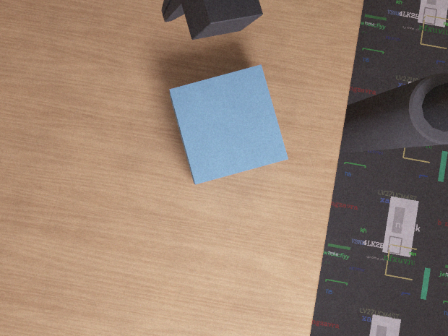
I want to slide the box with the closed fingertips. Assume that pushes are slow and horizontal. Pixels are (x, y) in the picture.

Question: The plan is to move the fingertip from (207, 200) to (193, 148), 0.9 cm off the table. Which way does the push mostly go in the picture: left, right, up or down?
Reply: up

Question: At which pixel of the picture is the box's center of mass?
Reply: (226, 125)

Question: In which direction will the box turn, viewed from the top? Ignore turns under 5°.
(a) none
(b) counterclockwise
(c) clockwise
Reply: c
